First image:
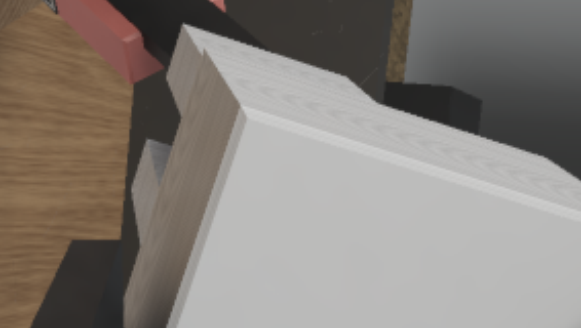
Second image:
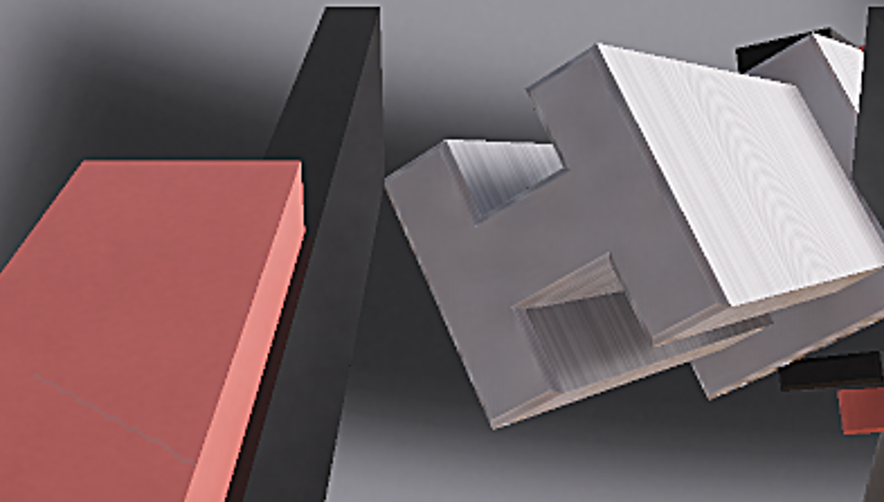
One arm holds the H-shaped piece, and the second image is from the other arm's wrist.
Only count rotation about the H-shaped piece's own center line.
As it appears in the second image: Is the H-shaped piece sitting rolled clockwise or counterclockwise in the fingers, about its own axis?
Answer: Counterclockwise
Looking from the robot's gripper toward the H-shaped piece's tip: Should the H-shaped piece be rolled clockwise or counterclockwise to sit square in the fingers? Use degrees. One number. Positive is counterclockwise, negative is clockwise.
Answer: 18.7
